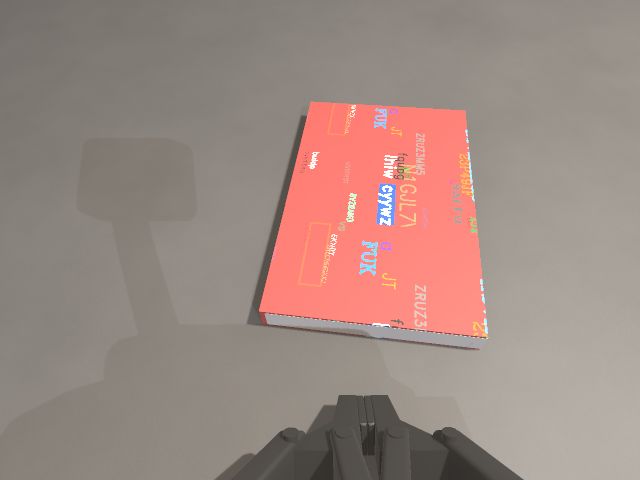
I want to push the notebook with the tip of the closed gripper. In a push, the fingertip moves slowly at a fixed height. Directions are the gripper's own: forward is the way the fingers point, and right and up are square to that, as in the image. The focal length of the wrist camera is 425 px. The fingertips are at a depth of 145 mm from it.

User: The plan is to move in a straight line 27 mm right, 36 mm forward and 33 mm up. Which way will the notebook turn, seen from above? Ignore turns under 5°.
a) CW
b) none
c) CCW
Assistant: c
